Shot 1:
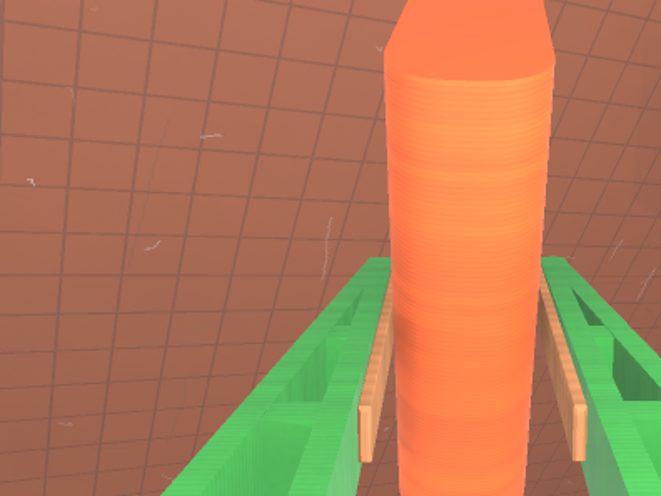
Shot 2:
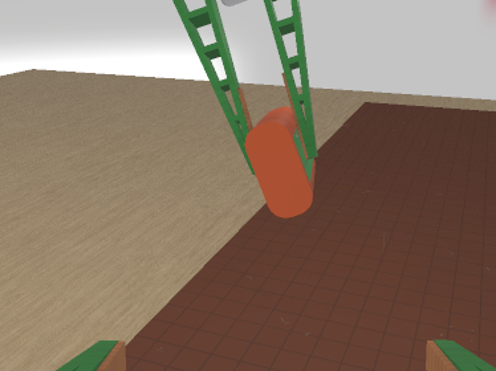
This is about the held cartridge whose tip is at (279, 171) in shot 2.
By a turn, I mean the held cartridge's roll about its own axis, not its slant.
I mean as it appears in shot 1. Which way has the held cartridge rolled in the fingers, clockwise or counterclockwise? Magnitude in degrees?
Clockwise, 3°
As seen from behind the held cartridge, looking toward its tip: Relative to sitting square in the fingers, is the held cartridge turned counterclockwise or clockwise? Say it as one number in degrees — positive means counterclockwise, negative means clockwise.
-3
